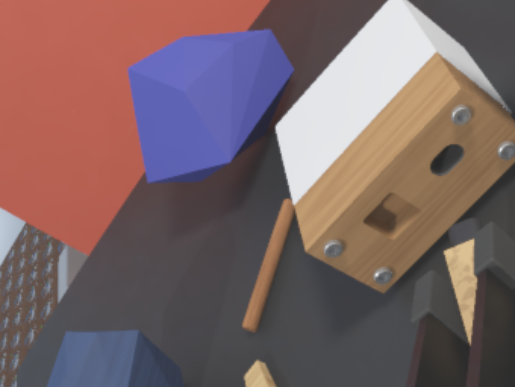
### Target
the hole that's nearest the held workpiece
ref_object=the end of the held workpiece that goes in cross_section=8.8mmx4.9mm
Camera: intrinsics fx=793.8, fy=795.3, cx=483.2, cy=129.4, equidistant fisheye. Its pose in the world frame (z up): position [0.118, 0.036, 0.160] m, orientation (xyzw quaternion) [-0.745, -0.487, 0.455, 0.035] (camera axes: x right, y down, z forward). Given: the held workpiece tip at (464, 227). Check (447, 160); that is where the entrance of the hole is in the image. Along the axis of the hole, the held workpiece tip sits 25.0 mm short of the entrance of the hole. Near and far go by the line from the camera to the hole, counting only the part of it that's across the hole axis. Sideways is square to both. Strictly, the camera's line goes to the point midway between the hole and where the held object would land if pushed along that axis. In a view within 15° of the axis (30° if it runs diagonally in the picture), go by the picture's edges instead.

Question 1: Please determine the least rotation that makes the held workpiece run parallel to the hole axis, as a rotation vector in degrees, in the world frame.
[0, 0, 8]
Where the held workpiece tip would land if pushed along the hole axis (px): (435, 172)
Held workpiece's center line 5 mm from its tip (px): (468, 241)
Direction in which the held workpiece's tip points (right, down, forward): [-0.23, -0.59, 0.77]
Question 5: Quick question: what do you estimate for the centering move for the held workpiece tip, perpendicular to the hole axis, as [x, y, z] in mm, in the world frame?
[-1.4, 4.5, 0.2]
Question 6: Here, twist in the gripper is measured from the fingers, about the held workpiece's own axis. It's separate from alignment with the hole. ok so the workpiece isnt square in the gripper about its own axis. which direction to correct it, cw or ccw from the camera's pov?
ccw
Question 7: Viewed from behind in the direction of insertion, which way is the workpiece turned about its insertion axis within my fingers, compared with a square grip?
Clockwise
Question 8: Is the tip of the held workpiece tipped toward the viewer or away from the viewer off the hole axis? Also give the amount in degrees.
Toward, 3°
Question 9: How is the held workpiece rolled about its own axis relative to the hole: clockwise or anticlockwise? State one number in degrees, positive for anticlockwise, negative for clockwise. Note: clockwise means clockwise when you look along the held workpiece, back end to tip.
-22
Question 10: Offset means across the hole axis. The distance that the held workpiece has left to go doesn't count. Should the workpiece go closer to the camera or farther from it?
Closer
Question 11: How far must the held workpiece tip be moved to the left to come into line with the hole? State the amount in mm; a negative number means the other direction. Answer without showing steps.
-4.3
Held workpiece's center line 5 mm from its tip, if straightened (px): (471, 239)
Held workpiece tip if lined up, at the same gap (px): (477, 214)
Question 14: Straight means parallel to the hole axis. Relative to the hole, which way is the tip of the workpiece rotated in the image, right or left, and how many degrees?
Right, 8 degrees
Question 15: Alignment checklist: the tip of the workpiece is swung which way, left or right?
right
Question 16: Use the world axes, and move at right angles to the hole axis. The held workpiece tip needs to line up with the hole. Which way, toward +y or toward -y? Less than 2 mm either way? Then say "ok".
+y
